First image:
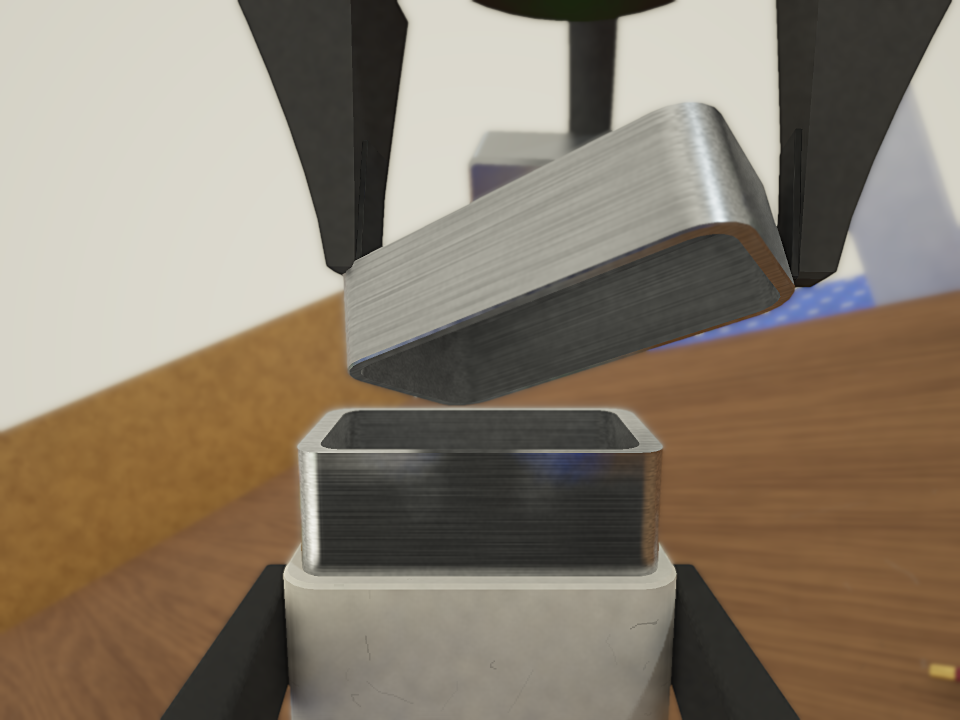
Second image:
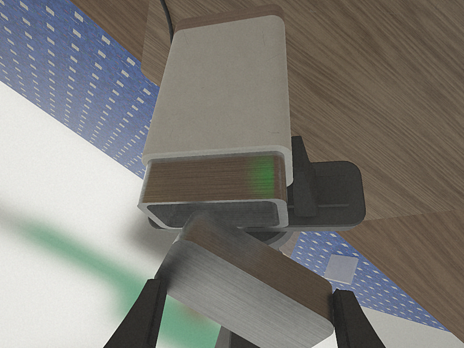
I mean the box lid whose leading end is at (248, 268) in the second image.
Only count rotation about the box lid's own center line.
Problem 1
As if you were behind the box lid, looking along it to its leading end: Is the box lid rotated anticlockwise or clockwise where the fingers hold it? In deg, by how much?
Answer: Clockwise, 25°
